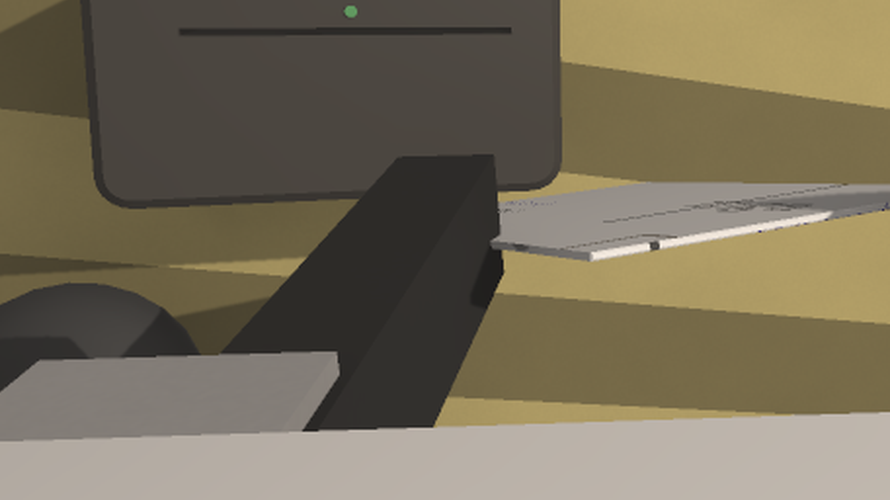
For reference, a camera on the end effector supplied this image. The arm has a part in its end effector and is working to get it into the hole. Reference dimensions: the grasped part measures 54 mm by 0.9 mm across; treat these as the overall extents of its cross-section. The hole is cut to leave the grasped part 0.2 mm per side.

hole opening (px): [351, 31]
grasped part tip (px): [508, 203]
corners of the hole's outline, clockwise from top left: [185, 28], [505, 26], [506, 34], [185, 36]
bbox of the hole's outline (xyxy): [185, 26, 506, 36]
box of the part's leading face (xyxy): [356, 183, 640, 227]
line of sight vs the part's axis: 22 deg

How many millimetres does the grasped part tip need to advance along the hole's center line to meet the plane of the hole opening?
Hard to tell when looking along the axis: about 3 to 26 mm. A side view would help.
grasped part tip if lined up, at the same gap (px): [350, 35]
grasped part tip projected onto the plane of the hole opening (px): [498, 188]

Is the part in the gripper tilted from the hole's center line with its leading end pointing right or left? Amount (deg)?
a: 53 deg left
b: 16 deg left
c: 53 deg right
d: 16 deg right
b

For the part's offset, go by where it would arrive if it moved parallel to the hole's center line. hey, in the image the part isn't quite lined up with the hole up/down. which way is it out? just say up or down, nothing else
down

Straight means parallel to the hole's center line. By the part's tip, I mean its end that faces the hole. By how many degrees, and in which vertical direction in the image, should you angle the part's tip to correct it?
8° up

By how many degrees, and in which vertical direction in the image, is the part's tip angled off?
8° down

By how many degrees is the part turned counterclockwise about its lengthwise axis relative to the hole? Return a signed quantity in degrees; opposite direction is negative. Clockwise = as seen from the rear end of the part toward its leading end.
3

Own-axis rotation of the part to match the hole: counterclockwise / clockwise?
clockwise
